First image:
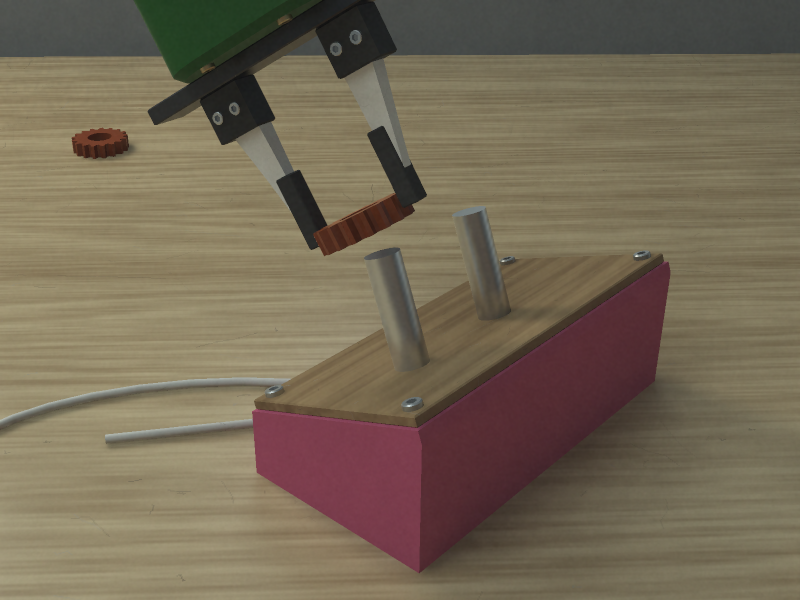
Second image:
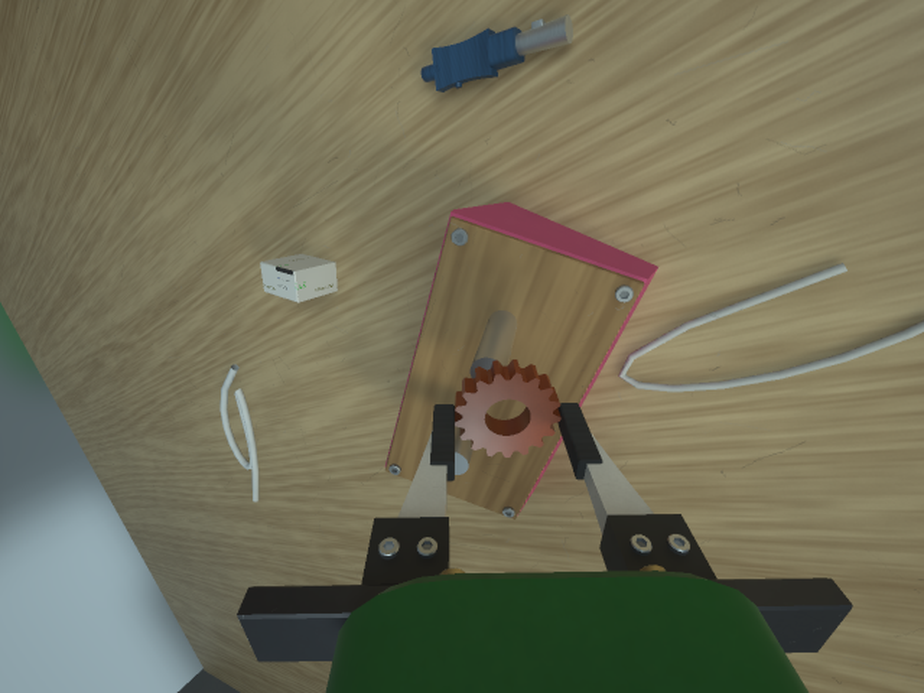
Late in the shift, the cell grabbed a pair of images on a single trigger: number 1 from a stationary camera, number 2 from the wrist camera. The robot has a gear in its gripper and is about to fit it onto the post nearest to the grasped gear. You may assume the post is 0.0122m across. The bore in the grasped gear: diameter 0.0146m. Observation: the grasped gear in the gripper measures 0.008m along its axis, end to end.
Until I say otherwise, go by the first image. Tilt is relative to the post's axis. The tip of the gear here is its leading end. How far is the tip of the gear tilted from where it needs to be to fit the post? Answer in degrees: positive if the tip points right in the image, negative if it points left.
+11°

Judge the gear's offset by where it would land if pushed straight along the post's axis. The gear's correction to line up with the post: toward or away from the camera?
Toward

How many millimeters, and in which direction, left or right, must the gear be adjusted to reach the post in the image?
2.2 mm, right

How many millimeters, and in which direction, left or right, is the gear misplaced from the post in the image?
2.2 mm, left

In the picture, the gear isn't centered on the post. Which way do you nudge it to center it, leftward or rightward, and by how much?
Rightward, 2.2 mm

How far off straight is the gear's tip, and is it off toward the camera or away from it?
7°, toward the camera

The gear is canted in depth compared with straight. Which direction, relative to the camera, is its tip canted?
Toward the camera
